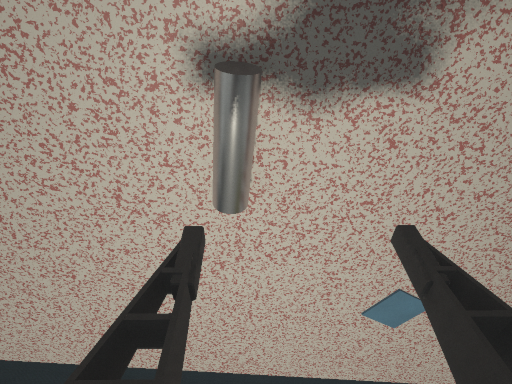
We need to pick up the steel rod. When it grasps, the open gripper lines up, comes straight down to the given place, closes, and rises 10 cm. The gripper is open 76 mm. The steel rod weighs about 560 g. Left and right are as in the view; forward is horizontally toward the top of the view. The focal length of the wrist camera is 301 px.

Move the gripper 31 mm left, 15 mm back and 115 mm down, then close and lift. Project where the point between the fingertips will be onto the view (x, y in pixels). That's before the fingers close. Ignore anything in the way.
[234, 136]

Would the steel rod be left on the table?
No
